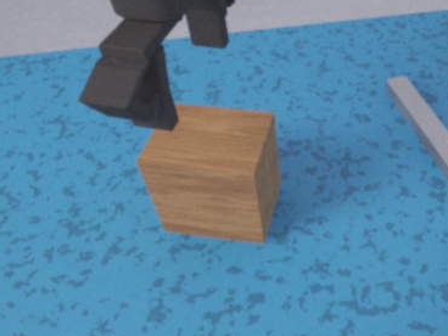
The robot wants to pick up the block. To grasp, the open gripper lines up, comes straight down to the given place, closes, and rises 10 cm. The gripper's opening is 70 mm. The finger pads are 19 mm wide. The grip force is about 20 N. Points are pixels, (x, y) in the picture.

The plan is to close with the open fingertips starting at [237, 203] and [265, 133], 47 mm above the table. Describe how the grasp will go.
It's held firmly, and lifts cleanly.
